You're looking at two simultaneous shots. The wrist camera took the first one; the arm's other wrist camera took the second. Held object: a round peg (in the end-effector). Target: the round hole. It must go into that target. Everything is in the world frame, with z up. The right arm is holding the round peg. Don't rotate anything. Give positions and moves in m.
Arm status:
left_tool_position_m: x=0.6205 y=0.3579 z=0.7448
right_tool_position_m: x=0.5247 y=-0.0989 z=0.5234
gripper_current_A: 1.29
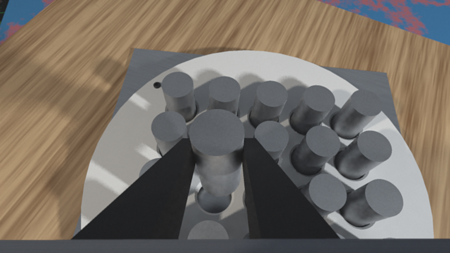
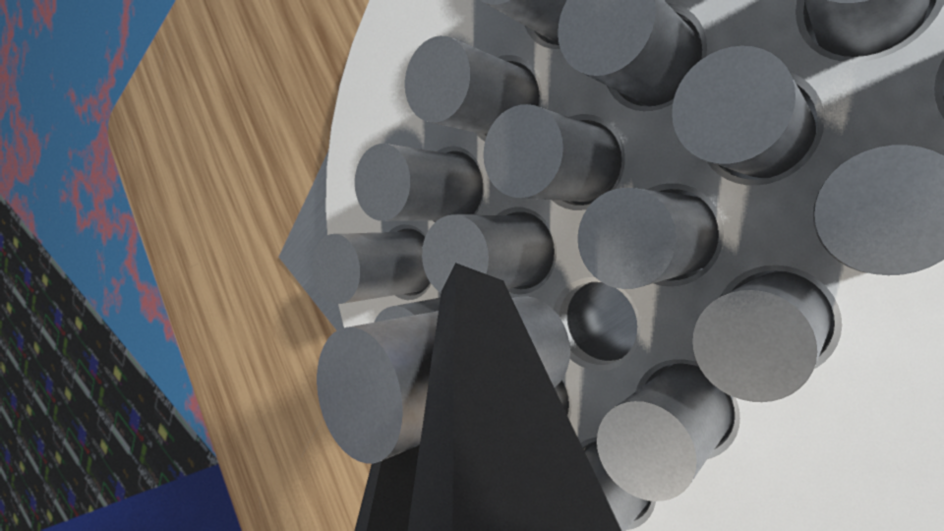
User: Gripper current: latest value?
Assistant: 1.29 A

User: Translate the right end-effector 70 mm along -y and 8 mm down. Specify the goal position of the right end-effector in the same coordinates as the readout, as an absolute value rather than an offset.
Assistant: x=0.5247 y=-0.1689 z=0.5154

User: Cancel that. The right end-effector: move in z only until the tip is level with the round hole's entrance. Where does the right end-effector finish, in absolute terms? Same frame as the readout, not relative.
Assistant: x=0.5247 y=-0.0989 z=0.4833
